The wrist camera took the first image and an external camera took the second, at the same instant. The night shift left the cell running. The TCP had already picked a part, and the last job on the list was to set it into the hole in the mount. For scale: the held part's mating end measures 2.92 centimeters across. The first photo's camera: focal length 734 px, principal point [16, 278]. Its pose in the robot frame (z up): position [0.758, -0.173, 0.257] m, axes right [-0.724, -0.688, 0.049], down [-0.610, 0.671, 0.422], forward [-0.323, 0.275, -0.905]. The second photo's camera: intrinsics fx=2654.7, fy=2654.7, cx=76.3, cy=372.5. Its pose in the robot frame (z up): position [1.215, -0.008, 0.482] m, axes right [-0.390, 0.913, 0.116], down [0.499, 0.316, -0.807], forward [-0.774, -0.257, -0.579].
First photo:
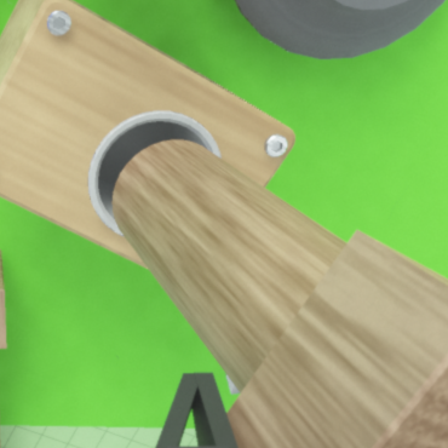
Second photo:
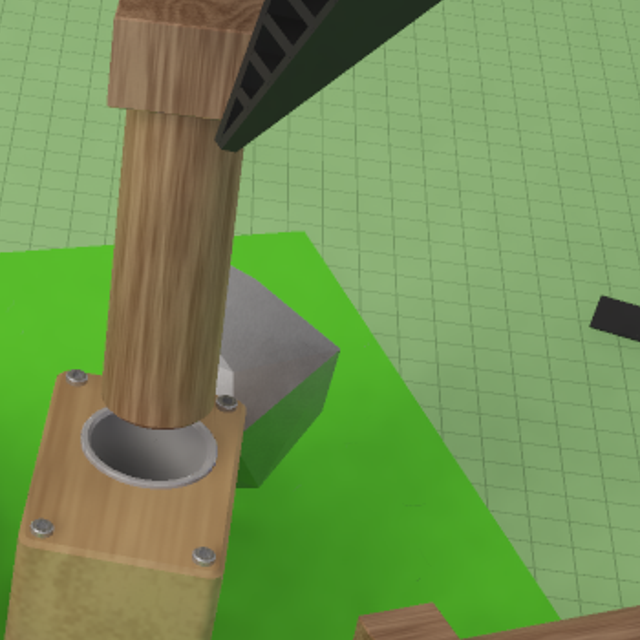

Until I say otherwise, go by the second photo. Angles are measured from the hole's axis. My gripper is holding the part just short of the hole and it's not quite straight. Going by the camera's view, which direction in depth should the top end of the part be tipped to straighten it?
Toward the camera

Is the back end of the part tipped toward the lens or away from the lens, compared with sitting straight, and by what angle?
Away from the lens, 3°

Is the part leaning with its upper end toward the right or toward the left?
Its upper end is leaning toward the left.

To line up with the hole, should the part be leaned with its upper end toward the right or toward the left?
Its upper end should be leaned toward the right.

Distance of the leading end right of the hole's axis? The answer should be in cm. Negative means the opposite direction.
0.0
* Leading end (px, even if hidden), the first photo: [167, 195]
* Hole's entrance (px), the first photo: [156, 179]
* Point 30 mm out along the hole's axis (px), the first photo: [185, 219]
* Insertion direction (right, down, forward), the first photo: [-0.05, -0.42, 0.91]
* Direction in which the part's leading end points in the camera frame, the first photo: [-0.13, -0.40, 0.91]
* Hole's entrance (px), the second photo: [149, 441]
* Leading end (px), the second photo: [157, 403]
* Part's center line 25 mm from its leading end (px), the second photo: [165, 319]
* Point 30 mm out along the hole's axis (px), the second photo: [165, 347]
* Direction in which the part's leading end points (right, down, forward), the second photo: [-0.07, 0.85, 0.53]
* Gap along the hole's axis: 1.2 cm
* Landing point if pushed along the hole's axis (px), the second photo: [150, 441]
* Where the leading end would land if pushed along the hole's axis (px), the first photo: [156, 180]

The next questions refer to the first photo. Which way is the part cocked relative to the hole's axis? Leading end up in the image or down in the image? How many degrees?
1° down
